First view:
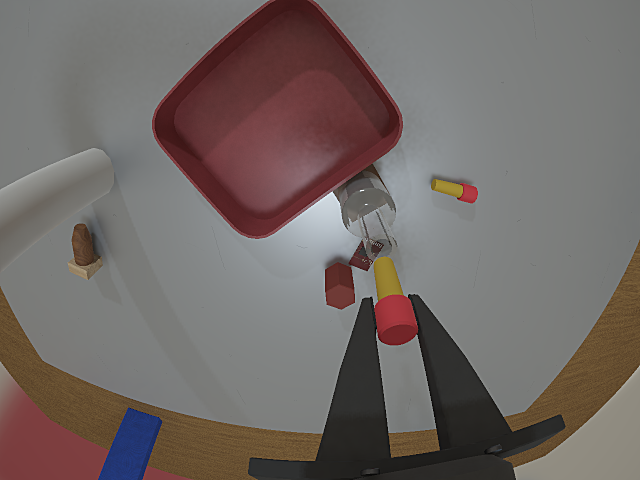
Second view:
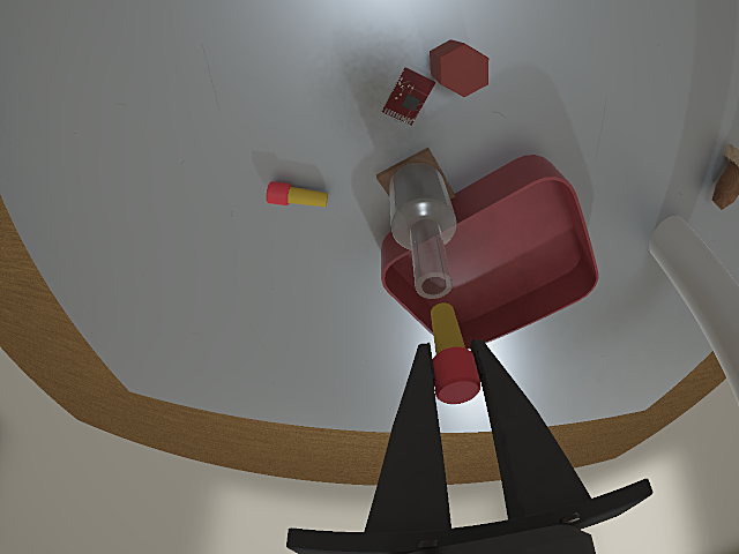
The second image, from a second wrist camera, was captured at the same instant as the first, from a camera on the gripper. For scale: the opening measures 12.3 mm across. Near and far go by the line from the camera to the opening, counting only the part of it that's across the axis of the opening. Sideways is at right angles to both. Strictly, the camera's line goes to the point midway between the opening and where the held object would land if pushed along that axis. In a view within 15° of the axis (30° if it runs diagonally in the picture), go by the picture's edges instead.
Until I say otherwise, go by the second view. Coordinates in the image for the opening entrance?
(433, 285)
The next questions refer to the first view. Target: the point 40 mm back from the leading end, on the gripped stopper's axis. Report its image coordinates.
(396, 326)
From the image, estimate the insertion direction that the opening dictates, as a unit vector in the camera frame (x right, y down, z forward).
[0.00, -0.46, 0.89]
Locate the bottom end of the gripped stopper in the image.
(383, 264)
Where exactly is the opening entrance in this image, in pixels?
(381, 248)
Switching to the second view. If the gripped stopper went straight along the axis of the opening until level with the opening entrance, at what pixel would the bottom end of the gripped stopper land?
(437, 285)
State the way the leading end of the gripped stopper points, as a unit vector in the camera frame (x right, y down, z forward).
[0.01, -0.57, 0.82]
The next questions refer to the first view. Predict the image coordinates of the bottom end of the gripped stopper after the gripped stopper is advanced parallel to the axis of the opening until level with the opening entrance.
(378, 248)
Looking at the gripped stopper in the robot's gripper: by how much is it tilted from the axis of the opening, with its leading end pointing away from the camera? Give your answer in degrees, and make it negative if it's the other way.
-7
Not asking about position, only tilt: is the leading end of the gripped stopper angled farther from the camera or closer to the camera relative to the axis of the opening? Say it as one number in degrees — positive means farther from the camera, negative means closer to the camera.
-7
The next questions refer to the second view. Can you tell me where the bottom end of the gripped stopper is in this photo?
(442, 311)
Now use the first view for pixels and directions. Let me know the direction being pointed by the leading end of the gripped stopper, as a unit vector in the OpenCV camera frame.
[0.01, -0.57, 0.82]
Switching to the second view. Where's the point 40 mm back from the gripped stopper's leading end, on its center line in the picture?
(456, 383)
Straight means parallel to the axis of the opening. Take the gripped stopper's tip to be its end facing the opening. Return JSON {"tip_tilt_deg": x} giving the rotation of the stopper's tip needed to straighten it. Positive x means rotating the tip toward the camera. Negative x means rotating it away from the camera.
{"tip_tilt_deg": 7}
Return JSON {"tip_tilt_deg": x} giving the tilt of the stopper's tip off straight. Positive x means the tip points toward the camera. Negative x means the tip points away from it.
{"tip_tilt_deg": -7}
